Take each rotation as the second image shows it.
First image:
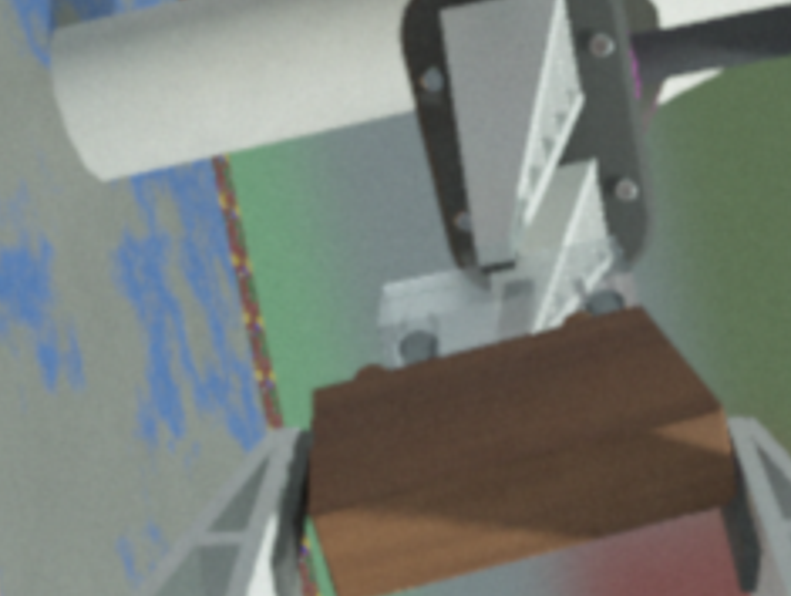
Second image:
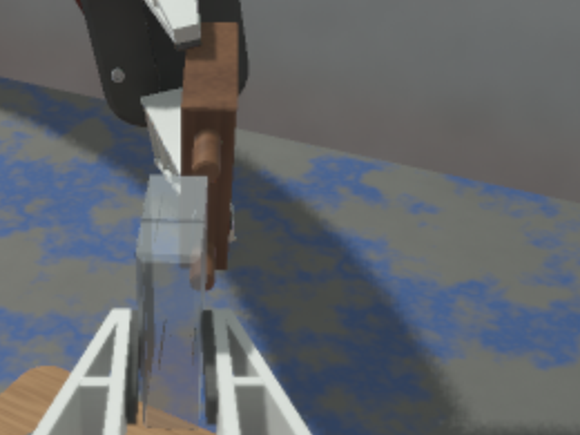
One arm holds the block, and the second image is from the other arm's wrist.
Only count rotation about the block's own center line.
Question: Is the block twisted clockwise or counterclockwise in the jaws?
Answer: clockwise
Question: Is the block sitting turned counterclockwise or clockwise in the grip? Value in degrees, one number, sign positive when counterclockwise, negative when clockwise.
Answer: -11
